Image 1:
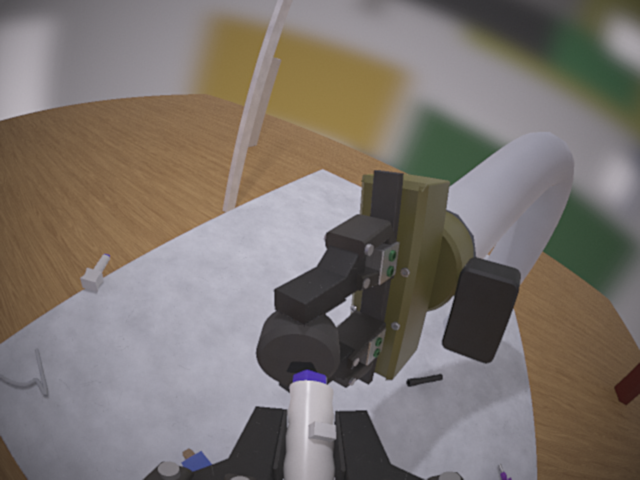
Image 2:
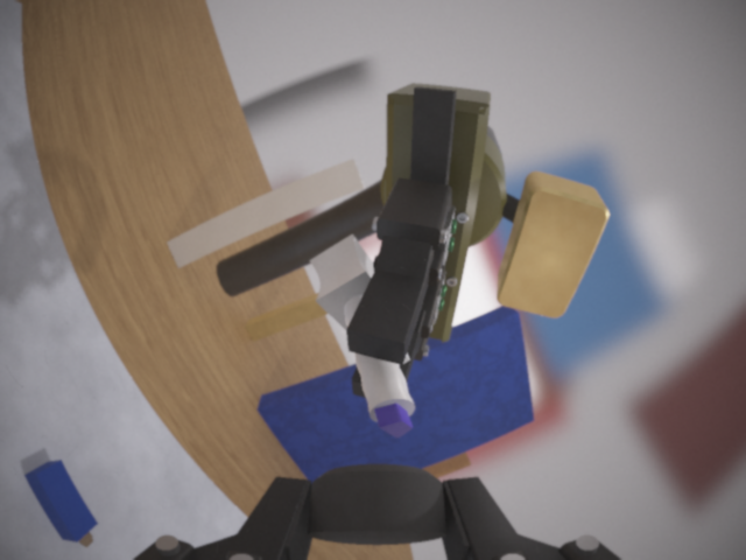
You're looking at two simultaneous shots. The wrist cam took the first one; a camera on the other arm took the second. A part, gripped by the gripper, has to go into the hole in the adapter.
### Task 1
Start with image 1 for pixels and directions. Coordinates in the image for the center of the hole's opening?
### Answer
[301, 367]

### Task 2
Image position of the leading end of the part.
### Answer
[312, 376]

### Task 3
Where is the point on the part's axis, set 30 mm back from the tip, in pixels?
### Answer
[309, 461]

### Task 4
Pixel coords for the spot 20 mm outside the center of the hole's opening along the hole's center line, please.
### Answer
[298, 406]

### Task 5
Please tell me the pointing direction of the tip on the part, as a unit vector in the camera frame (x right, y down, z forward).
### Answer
[0.00, -0.54, 0.84]

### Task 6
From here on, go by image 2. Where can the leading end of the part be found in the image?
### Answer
[398, 429]

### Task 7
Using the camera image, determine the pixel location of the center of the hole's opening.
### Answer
[367, 478]

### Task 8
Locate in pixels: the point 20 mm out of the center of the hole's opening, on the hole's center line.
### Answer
[368, 412]

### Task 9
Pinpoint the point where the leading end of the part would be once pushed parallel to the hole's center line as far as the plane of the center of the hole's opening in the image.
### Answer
[399, 473]

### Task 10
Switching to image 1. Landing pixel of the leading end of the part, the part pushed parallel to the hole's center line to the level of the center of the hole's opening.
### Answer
[313, 352]

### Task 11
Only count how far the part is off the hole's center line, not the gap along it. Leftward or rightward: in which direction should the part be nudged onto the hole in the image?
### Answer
Leftward

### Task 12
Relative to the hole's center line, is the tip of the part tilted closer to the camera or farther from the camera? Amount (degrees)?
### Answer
Closer, 14°

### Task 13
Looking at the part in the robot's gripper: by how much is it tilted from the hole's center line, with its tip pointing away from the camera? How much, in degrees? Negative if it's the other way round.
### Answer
-14

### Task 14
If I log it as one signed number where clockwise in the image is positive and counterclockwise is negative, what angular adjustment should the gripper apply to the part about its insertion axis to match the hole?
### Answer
-28°

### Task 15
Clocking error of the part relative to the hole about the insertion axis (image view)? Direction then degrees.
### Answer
CW 28 deg

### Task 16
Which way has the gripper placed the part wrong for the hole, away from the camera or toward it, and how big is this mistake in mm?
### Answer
Toward the camera, 8.2 mm.

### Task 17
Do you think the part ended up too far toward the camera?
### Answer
Yes
